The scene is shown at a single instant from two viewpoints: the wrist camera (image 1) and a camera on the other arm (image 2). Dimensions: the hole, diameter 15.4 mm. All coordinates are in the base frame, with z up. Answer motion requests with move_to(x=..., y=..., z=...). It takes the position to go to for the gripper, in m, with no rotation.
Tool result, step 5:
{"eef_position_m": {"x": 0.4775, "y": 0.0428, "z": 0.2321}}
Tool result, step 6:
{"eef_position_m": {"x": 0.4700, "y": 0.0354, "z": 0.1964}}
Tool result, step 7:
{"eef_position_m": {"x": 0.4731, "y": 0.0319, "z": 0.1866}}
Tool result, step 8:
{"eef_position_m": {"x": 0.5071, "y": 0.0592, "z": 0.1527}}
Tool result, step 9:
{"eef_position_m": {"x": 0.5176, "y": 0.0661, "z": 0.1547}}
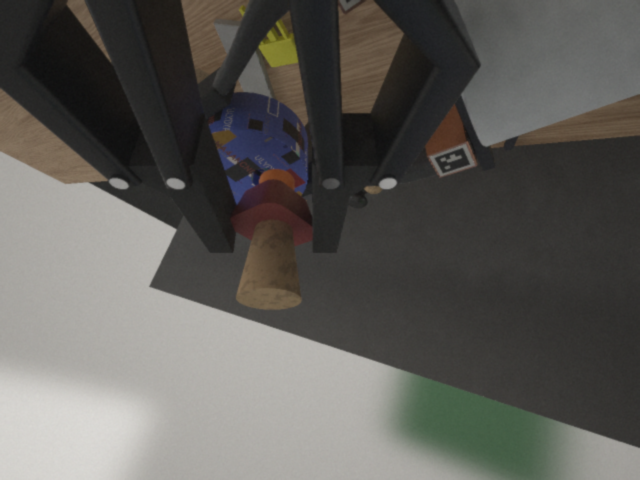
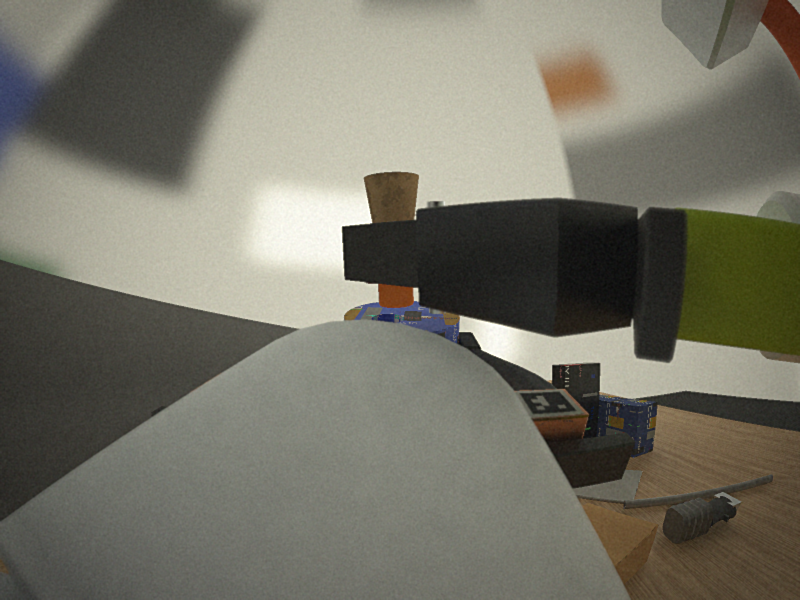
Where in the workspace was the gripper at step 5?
{"x": 0.4775, "y": 0.0428, "z": 0.2321}
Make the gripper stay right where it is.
move_to(x=0.5176, y=0.0661, z=0.1547)
